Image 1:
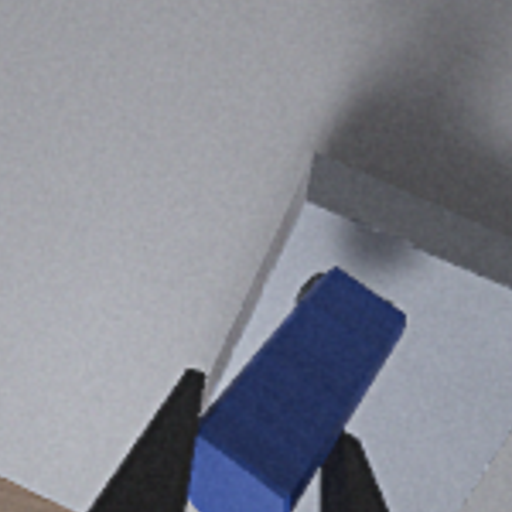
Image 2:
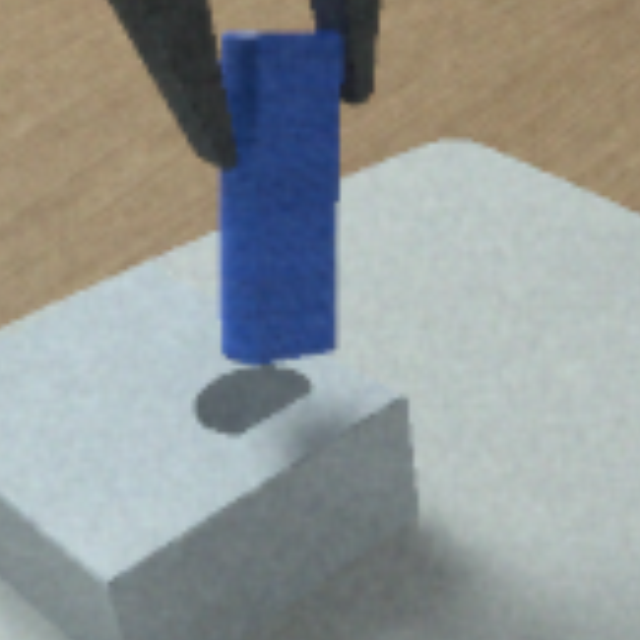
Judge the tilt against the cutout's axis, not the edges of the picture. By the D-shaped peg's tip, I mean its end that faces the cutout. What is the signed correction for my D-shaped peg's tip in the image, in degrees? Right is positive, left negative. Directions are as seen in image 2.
9°
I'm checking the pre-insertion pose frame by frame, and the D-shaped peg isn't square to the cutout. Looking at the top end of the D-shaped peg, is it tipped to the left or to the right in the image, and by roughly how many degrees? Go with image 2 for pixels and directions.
To the right, about 9°
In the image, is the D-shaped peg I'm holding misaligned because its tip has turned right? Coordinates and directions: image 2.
No
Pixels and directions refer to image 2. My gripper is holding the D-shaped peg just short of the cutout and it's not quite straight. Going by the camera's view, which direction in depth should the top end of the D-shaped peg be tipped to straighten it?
Toward the camera
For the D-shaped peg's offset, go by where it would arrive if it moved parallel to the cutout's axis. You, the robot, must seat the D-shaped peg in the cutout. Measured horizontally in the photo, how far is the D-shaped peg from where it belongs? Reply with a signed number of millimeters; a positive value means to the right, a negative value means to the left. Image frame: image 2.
+6.2 mm
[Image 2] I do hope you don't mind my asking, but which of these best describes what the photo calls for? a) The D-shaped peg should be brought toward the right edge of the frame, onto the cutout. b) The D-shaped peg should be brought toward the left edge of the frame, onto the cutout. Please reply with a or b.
b
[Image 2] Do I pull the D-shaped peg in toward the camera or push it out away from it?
Push it out away from the camera, 8.4 mm.
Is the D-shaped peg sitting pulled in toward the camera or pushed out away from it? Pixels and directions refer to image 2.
Pulled in toward the camera, 8.4 mm.
